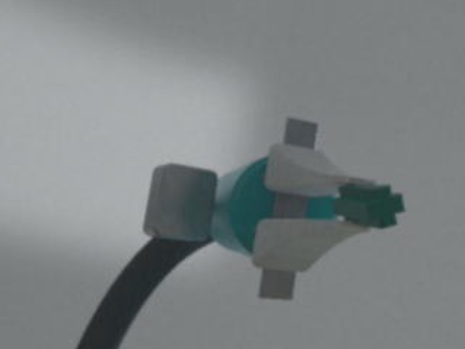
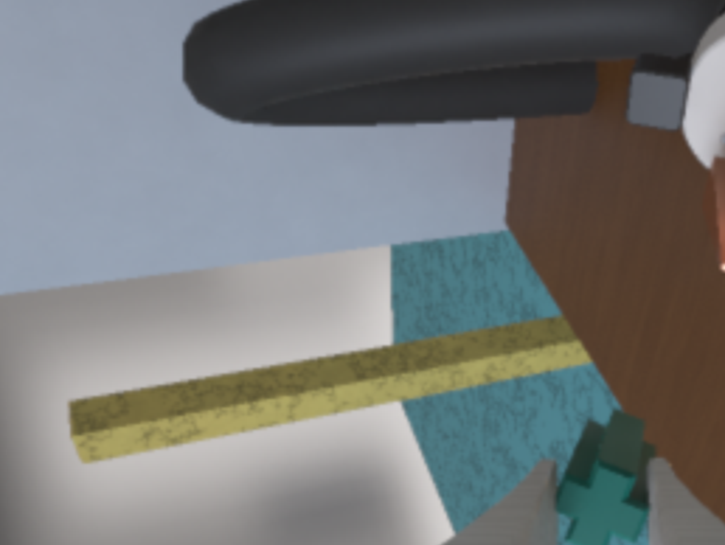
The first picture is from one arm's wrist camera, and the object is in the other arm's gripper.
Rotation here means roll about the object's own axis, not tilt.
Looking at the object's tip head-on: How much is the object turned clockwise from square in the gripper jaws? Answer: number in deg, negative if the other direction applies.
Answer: -22

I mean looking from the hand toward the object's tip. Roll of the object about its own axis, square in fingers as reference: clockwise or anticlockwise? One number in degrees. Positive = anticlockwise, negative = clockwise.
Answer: -22

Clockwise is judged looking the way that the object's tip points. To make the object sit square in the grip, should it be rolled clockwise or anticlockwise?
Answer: Anticlockwise
